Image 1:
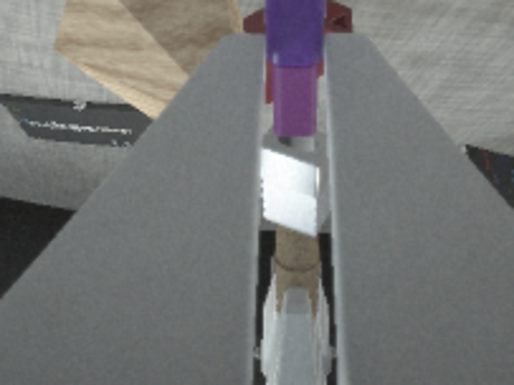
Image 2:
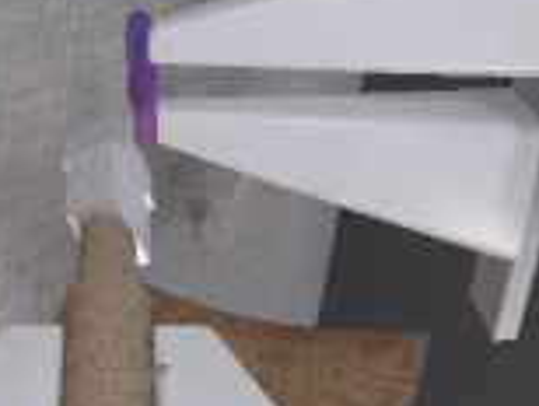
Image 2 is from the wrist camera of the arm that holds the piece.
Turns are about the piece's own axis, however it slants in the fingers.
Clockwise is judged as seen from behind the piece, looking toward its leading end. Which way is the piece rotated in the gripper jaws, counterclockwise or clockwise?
Counterclockwise

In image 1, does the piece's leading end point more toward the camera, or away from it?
Toward

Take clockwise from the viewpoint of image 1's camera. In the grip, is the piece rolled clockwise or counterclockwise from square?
Clockwise
